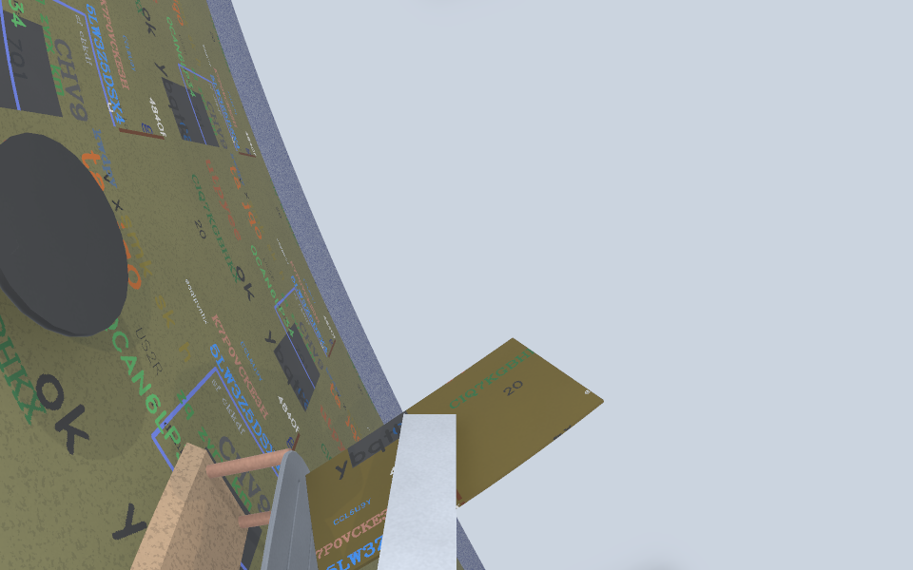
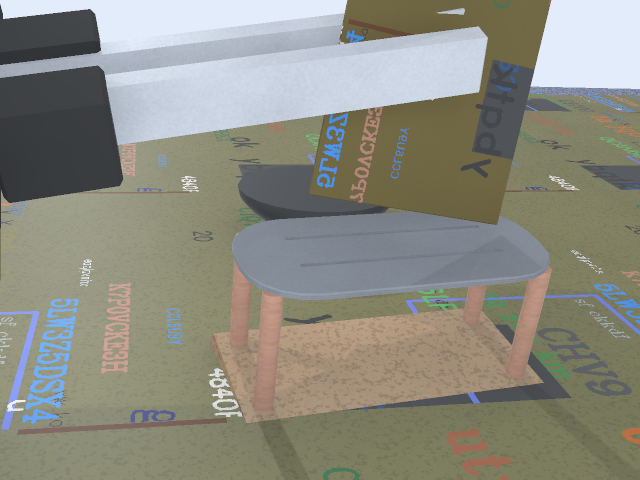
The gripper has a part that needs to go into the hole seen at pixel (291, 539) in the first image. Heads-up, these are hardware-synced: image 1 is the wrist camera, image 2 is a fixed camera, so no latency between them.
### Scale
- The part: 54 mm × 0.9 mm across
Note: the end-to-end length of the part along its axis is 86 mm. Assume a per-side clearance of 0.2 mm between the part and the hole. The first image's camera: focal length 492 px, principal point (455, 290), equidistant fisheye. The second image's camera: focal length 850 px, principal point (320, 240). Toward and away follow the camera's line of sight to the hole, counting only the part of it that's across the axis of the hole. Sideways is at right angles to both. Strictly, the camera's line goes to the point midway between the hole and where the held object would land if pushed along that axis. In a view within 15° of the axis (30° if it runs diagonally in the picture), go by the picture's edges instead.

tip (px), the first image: (312, 525)
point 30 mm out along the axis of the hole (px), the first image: (389, 520)
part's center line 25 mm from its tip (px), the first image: (380, 482)
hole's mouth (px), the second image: (385, 232)
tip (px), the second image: (406, 210)
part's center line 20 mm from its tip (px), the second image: (423, 133)
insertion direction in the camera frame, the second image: [-0.10, 0.88, 0.47]
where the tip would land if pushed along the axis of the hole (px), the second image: (402, 231)
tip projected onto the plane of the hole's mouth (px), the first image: (292, 528)

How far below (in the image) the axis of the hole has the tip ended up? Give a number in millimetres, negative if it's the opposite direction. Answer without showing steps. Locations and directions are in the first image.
-3.2

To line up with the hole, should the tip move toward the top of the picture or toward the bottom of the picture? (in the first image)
down

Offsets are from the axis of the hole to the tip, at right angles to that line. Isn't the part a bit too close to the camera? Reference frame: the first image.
No

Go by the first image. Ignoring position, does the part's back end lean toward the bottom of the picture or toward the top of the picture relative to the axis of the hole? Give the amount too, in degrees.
19° up

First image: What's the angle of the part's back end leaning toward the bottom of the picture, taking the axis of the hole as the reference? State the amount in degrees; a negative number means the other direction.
-19

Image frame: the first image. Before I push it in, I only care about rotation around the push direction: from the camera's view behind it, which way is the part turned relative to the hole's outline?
Clockwise

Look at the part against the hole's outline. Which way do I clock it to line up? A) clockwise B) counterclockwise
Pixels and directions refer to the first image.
B

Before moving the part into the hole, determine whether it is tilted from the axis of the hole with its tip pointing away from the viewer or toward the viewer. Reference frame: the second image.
toward

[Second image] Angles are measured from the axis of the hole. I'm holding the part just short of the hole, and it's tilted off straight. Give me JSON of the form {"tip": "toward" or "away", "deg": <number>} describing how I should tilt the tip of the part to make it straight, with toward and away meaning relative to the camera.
{"tip": "away", "deg": 19}
